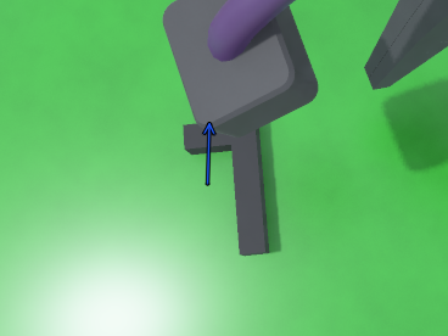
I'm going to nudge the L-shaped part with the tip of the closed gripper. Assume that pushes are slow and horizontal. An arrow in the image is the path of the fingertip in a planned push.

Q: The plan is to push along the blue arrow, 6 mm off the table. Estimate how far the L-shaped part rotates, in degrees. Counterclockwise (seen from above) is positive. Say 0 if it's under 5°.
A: -13
